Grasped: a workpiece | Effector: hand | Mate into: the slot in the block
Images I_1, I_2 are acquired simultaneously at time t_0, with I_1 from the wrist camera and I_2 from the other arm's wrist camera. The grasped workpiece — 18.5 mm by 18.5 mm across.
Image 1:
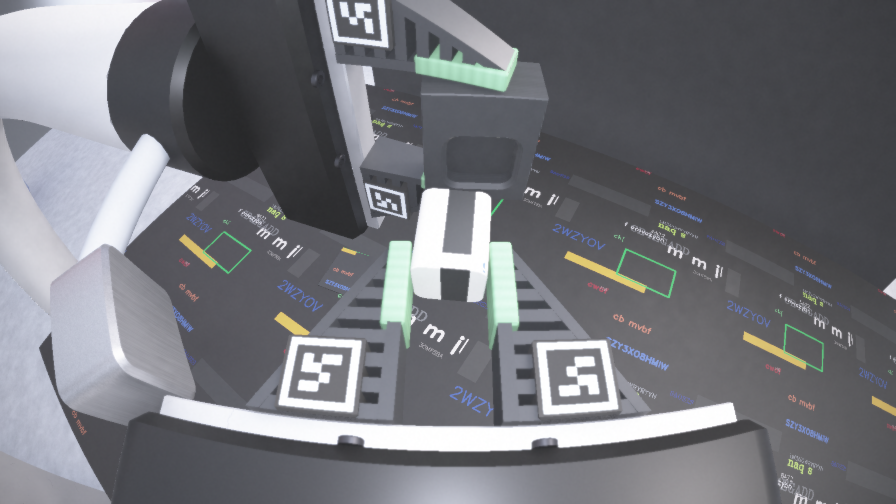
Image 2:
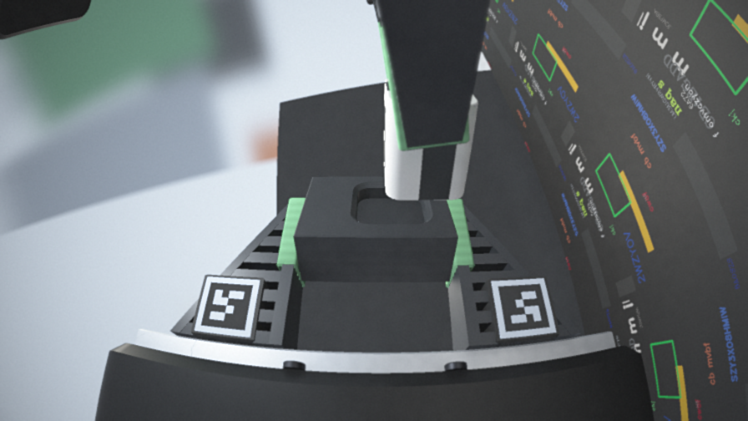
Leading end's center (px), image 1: (456, 210)
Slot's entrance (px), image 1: (480, 164)
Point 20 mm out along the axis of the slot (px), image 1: (483, 223)
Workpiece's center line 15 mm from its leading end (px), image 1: (451, 257)
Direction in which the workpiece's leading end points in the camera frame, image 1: [0.09, -0.86, 0.50]
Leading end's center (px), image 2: (422, 178)
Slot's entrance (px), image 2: (391, 200)
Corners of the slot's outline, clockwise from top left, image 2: (358, 183), (421, 184), (429, 221), (354, 220)
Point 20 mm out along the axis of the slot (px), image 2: (392, 133)
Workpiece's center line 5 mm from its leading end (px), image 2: (423, 161)
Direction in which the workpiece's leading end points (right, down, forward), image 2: [0.00, 0.78, 0.62]
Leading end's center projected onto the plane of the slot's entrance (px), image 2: (418, 214)
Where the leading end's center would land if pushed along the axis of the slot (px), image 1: (456, 180)
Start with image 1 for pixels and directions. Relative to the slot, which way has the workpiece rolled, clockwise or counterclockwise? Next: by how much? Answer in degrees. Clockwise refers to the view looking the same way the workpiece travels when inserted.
1° counterclockwise
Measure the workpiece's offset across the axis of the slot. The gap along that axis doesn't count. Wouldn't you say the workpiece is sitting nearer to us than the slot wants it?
No
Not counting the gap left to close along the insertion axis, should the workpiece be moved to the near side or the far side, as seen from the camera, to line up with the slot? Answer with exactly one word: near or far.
near
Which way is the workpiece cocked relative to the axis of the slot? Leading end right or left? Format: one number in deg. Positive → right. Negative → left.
5
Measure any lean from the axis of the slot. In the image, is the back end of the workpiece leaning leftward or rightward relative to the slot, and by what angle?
Leftward, 5°
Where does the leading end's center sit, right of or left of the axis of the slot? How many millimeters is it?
7.1 mm left
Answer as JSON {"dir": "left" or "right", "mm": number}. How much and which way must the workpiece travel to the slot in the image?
{"dir": "right", "mm": 7.1}
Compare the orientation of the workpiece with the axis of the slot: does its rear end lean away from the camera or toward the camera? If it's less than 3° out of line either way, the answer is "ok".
ok
